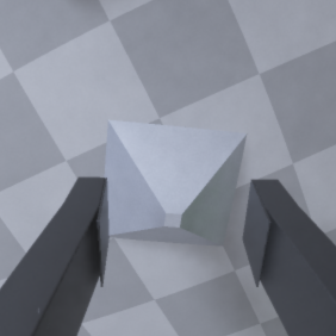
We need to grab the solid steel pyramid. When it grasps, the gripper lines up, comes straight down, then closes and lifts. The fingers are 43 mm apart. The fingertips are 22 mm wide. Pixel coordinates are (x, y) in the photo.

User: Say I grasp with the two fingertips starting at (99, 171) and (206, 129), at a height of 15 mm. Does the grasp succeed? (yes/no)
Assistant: no
